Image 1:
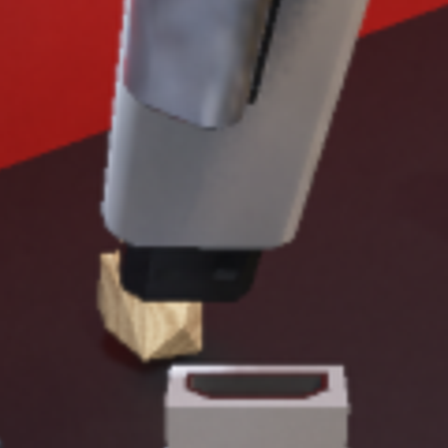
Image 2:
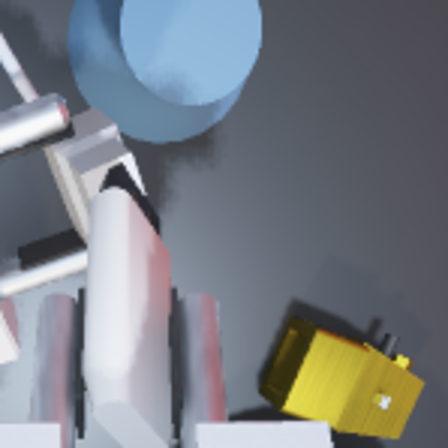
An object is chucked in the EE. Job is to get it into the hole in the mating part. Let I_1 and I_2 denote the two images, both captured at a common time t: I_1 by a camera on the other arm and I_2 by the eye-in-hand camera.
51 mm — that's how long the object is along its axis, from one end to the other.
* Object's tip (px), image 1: (186, 287)

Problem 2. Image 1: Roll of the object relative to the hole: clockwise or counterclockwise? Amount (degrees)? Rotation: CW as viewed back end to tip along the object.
Counterclockwise, 13.6 degrees
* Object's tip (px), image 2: (130, 195)
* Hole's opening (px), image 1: (256, 385)
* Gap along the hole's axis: 11.2 mm
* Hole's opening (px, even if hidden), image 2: (122, 210)

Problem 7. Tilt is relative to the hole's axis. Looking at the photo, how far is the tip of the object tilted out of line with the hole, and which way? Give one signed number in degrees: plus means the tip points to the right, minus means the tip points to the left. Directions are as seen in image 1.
-11.0°

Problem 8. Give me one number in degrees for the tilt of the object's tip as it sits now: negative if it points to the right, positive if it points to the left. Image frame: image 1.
+11.0°
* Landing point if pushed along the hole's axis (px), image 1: (189, 385)
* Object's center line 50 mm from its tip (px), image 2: (131, 426)
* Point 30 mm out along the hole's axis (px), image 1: (258, 96)
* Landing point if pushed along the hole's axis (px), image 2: (110, 175)

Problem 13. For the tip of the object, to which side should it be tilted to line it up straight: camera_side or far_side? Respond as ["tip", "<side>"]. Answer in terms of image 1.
["tip", "camera_side"]

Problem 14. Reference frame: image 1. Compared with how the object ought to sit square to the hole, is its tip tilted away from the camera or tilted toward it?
Away from the camera
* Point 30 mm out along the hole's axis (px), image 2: (181, 274)
